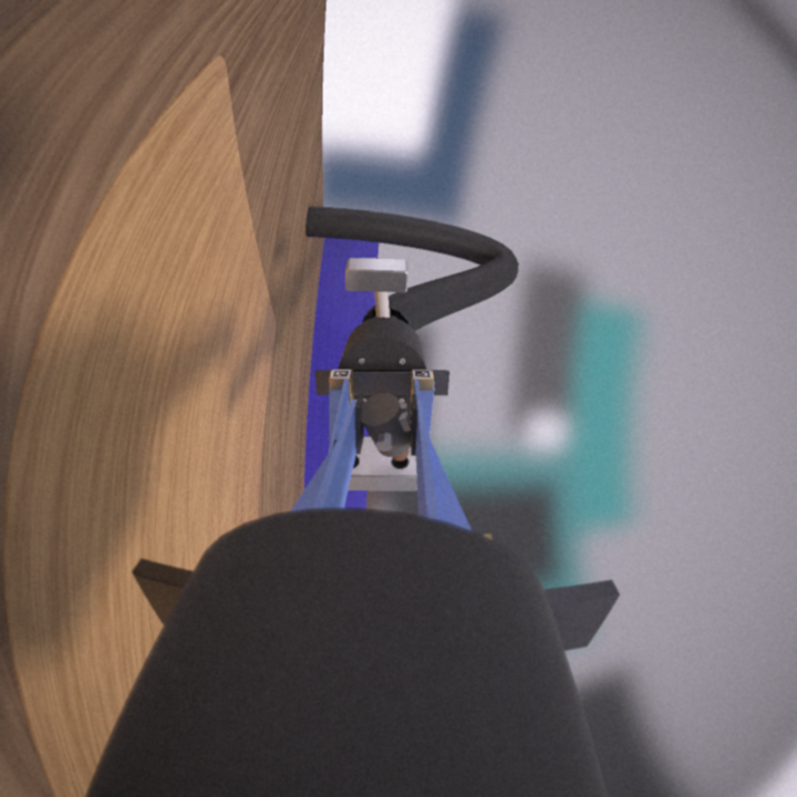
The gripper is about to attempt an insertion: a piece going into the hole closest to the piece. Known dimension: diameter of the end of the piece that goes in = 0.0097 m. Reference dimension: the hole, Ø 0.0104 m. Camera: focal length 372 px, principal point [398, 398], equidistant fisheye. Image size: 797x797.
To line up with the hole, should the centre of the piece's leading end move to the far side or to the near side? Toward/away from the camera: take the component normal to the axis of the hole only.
Far side
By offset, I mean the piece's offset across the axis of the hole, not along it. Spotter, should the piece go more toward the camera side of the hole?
No
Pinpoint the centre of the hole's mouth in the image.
[400, 461]
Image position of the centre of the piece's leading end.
[400, 453]
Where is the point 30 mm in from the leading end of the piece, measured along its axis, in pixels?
[382, 417]
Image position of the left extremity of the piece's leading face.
[392, 454]
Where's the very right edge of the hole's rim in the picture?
[409, 462]
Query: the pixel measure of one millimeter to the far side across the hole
1.5
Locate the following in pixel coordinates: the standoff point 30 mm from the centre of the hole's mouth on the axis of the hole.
[401, 428]
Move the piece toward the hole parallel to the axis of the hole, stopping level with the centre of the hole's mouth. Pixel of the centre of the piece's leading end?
[400, 467]
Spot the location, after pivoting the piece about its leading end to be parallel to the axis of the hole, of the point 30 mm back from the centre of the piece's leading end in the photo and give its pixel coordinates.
[402, 416]
